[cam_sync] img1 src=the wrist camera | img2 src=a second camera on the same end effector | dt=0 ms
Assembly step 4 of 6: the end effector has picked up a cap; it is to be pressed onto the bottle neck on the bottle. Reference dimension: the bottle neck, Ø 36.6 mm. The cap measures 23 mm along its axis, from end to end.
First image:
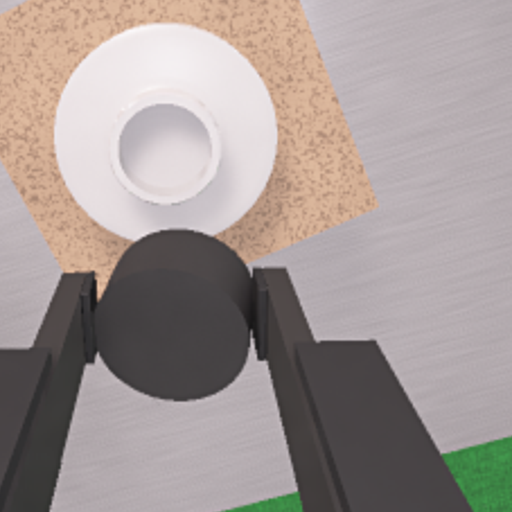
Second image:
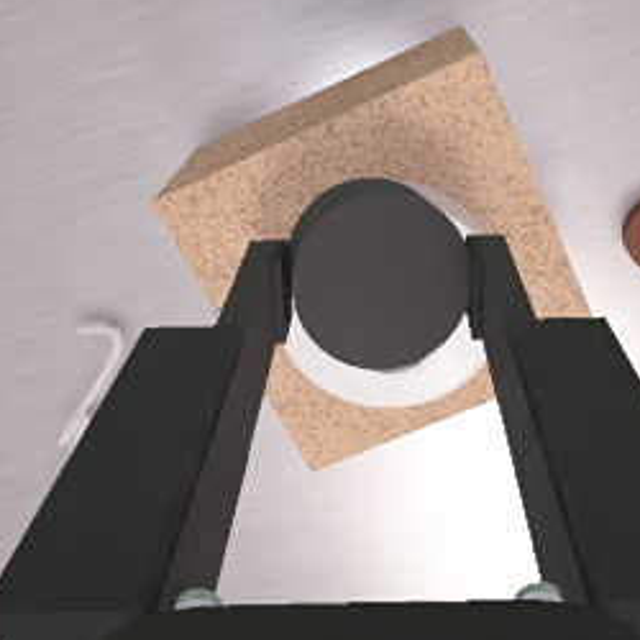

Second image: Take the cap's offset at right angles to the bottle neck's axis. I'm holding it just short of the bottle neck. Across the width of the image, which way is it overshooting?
To the left.
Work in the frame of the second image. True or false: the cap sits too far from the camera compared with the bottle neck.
False
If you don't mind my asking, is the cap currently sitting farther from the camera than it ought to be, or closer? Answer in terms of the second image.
closer
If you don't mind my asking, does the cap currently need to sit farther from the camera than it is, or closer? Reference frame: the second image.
farther
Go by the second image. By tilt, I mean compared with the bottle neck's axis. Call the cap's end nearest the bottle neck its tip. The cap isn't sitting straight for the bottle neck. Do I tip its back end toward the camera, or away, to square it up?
Away
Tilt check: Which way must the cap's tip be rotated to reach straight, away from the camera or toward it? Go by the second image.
The tip must be rotated 8.5° toward the camera.
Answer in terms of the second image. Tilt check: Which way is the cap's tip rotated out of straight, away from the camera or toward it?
The tip is rotated 8.5° away from the camera.
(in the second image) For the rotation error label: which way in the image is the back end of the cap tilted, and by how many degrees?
Right, 9.4°
